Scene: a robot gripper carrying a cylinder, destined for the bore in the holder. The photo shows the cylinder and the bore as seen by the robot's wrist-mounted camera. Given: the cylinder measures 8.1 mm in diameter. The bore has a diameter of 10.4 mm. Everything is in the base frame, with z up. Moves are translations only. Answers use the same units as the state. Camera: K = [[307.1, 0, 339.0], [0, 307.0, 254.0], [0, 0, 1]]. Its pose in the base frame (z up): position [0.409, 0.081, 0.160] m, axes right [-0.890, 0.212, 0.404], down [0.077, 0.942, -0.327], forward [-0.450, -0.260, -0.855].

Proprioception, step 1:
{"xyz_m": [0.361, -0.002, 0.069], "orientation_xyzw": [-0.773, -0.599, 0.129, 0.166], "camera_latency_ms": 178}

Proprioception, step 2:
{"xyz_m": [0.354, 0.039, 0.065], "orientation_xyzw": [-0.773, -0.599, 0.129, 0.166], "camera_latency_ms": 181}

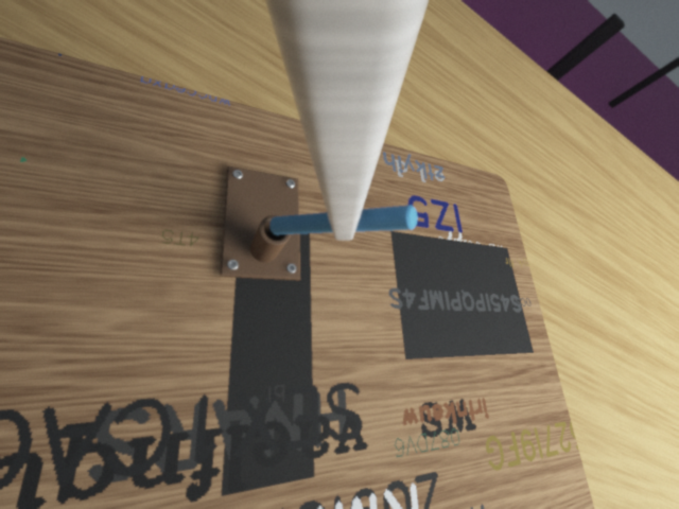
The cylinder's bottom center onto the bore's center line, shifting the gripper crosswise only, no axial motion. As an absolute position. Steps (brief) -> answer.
Now at [0.354, 0.039, 0.065]
Move by [-0.001, 0.000, 0.000]
x: 0.354 - 0.001 = 0.353
y: 0.039 + 0.000 = 0.039
z: 0.065 + 0.000 = 0.065
Answer: [0.353, 0.039, 0.065]
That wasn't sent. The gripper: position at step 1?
[0.361, -0.002, 0.069]
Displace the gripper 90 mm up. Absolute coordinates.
[0.354, 0.039, 0.155]
